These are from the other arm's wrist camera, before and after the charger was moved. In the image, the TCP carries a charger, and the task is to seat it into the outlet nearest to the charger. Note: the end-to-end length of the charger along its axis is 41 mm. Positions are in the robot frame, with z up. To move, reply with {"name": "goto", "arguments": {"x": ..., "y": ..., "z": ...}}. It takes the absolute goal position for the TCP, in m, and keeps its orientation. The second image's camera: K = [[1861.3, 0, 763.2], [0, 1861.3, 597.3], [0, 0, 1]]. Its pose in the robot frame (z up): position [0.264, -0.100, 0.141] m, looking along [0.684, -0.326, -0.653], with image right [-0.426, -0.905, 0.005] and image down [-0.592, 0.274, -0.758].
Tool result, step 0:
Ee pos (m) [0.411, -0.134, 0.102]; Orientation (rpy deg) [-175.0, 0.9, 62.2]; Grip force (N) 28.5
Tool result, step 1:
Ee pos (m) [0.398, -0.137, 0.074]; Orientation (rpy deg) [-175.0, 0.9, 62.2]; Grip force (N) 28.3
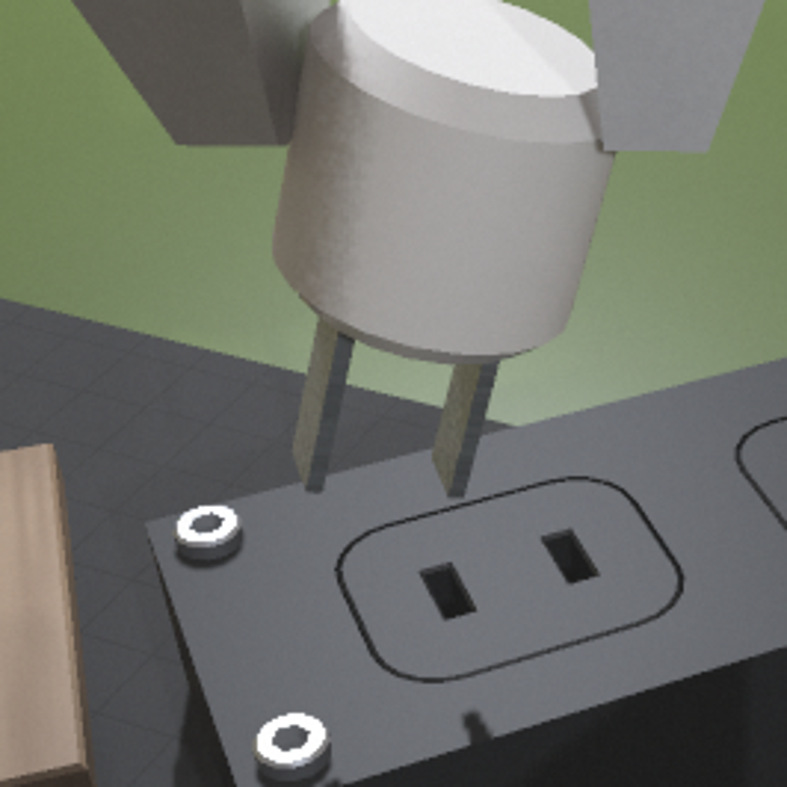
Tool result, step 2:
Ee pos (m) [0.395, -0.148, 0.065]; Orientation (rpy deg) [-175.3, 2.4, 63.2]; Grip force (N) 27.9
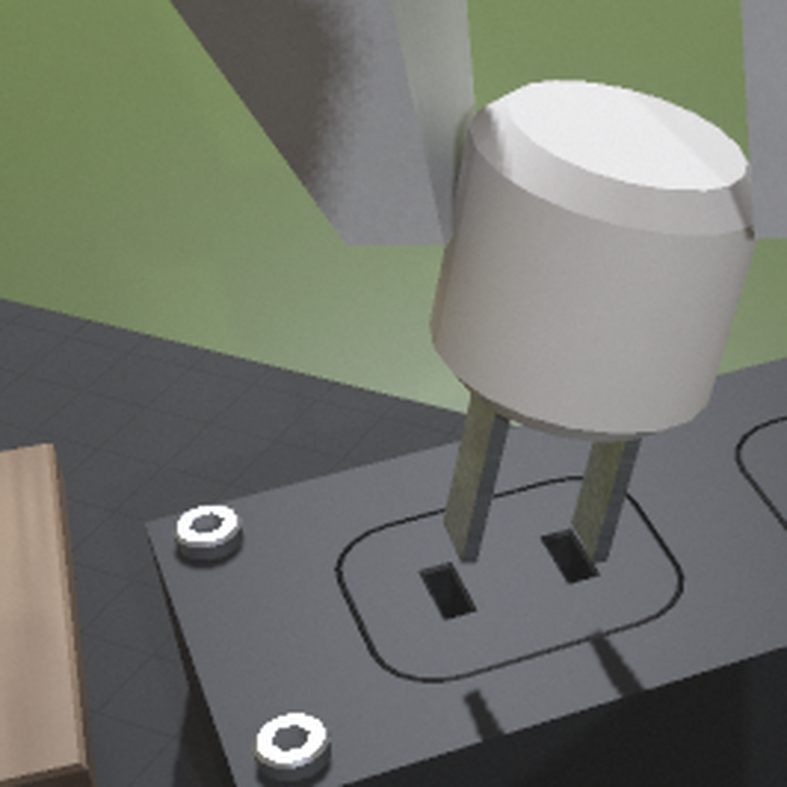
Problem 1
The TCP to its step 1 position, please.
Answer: {"name": "goto", "arguments": {"x": 0.398, "y": -0.137, "z": 0.074}}
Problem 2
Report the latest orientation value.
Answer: [-175.3, 2.4, 63.2]
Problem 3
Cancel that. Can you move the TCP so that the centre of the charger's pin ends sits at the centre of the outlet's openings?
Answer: {"name": "goto", "arguments": {"x": 0.402, "y": -0.148, "z": 0.056}}
